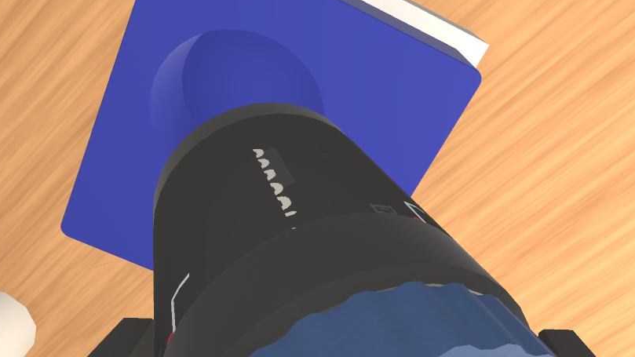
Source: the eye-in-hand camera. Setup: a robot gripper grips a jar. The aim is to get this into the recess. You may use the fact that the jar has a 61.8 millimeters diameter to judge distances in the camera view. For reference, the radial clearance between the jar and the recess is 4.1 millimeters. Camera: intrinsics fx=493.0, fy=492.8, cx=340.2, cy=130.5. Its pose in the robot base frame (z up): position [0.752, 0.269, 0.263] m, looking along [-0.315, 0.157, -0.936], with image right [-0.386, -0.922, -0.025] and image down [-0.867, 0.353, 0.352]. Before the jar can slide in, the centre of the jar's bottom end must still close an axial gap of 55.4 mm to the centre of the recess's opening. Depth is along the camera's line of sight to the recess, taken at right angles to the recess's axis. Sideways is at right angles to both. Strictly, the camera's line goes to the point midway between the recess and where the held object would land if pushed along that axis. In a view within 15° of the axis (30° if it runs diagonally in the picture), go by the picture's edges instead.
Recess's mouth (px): [237, 117]
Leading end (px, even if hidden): [264, 200]
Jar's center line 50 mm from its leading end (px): [313, 309]
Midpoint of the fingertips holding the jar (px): [345, 350]
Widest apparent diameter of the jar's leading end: 199 px
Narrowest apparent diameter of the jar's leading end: 169 px
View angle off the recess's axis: 23°
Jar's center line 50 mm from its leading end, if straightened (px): [222, 319]
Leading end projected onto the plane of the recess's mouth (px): [287, 133]

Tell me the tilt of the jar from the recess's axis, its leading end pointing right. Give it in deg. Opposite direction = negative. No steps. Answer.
-19

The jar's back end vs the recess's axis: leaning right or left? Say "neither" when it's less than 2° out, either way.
Right

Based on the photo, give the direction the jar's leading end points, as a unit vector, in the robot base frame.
[0.14, 0.33, -0.93]

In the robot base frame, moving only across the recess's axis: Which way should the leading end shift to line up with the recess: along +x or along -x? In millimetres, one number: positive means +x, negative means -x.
13.9

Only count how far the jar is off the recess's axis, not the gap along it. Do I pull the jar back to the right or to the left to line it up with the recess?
left

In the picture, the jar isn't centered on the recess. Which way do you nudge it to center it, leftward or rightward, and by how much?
Leftward, 20.7 mm

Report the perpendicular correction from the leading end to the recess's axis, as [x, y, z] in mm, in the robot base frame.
[13.9, 15.8, 0.0]
